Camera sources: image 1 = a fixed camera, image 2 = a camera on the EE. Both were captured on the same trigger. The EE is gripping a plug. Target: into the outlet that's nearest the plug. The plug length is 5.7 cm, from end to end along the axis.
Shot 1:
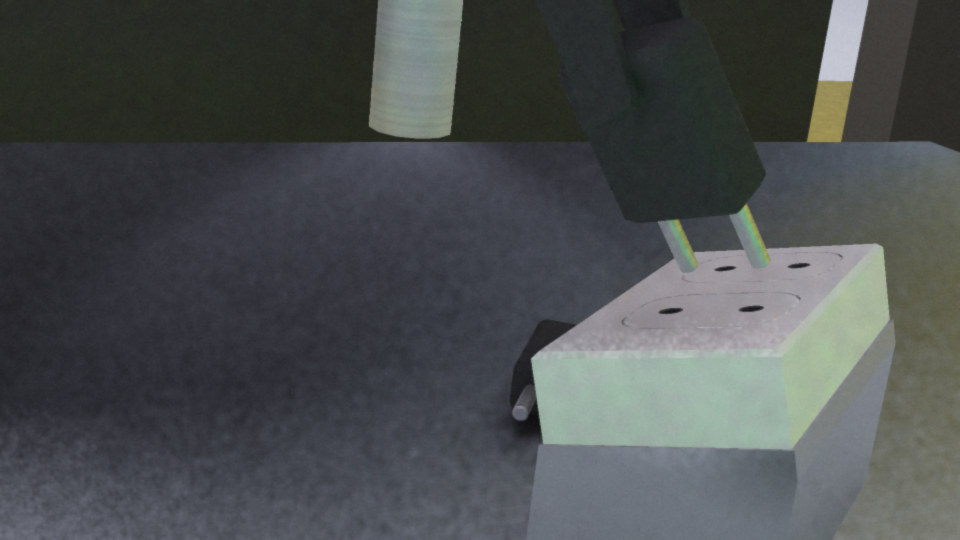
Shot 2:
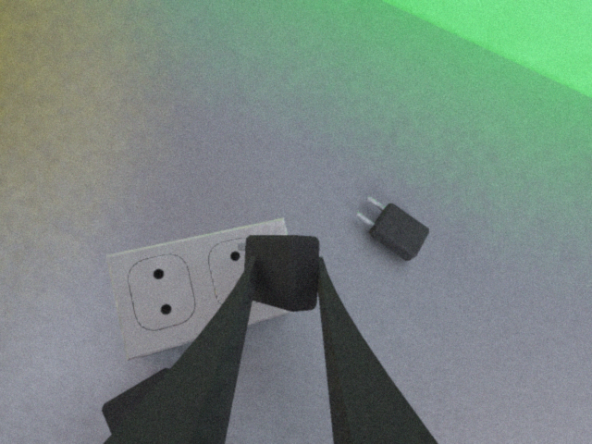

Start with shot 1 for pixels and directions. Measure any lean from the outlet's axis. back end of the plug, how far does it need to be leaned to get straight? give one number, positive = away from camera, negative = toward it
+16°

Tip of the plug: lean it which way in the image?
Left

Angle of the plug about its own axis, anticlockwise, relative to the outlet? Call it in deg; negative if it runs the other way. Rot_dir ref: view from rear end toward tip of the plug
-14
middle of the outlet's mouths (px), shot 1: (710, 309)
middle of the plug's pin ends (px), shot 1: (725, 266)
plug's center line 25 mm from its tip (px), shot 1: (683, 172)
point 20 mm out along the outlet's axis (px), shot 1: (700, 223)
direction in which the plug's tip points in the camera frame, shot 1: [0.43, 0.81, 0.39]
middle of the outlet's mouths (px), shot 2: (238, 272)
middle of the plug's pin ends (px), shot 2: (239, 264)
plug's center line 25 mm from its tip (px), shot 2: (264, 267)
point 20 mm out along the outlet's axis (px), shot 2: (244, 272)
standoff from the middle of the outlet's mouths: 9.8 mm
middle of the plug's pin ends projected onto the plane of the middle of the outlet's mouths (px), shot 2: (237, 264)
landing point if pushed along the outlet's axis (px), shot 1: (730, 309)

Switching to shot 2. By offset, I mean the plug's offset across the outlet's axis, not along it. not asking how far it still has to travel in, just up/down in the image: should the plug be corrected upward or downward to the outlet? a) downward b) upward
a
